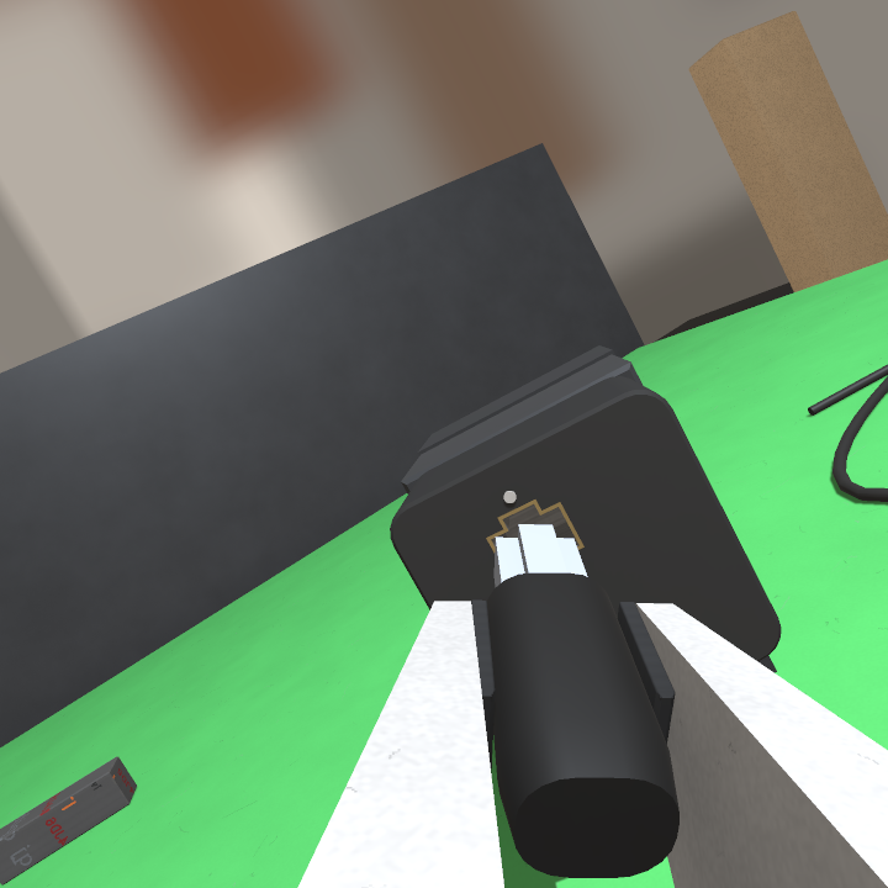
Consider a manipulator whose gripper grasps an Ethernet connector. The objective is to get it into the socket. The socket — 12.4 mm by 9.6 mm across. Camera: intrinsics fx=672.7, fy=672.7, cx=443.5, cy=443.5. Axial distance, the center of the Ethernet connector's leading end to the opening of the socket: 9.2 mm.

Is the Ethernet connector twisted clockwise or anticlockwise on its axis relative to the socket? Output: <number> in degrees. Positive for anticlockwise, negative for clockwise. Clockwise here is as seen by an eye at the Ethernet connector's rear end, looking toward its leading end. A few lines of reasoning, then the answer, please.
Across its leading end, its midline runs from (494, 556) to (571, 556)
Matched to the socket, that would run from (499, 572) to (568, 539)
So it's rolled about 30° clockwise
Final answer: -30

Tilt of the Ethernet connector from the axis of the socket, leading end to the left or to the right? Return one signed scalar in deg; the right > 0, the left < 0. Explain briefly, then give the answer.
Leading end at (533, 556)
30 mm back along its center line: (565, 697)
If it were straight, that would be at (538, 653)
The difference has a component of 25.6 px to the right
At about 9.4 px/mm, that's 25.6 / 9.4 = 2.7 mm
Its rear end leans asin(2.7 / 30) = 5° that way, so its leading end points to the left
Final answer: -5

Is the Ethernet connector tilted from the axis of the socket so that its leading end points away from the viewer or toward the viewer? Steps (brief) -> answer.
Leading end at (533, 556)
30 mm back along its center line: (565, 697)
If it were straight, that would be at (538, 653)
The difference has a component of 47.9 px away from the viewer
At about 8.59 px/mm, that's 47.9 / 8.59 = 5.6 mm
Its rear end leans asin(5.6 / 30) = 11° that way, so its leading end points toward the viewer
Final answer: toward

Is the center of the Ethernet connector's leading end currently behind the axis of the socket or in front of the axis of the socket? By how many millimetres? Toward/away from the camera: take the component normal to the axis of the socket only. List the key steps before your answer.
Leading end at (533, 556), socket at (534, 542)
Gap along the axis ≈ 9.2 mm
Pushed straight in, it lands at (532, 537)
Its miss has a component of 5.6 px toward the viewer
Scale that way ≈ 5.86 px/mm
Offset = 5.6 / 5.86 = 1.0 mm
Final answer: 1.0 mm in front

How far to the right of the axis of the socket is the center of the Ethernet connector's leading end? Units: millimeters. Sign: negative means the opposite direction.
-0.4
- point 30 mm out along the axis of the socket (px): (539, 623)
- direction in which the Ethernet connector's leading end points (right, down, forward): [0.01, -0.35, 0.94]
